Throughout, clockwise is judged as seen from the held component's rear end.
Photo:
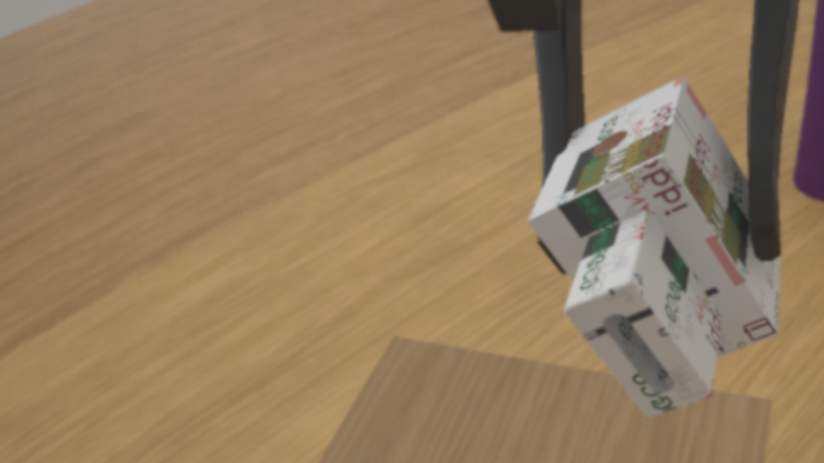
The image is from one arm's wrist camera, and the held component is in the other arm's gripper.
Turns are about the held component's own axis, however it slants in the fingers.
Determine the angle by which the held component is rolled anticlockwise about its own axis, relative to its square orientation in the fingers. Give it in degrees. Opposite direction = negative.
-21
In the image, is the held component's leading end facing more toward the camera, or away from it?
toward
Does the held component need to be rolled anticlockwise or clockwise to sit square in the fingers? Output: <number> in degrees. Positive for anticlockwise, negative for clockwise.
21
